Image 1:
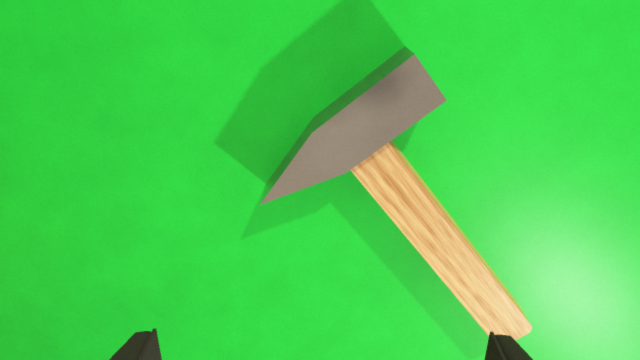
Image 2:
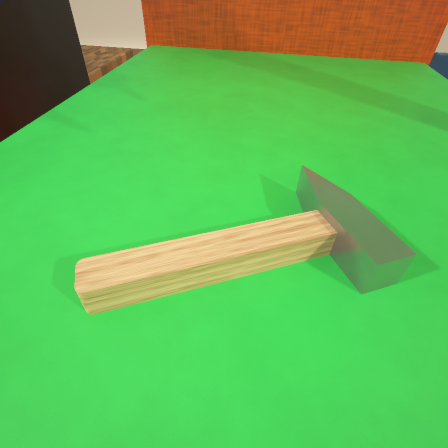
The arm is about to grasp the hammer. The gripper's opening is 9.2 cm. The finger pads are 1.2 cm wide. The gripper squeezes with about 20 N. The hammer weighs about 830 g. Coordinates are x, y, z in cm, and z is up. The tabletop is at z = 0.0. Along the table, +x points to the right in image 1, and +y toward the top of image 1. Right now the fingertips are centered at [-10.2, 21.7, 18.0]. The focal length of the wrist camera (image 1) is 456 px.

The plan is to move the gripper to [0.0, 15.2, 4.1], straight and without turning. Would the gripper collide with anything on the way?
No
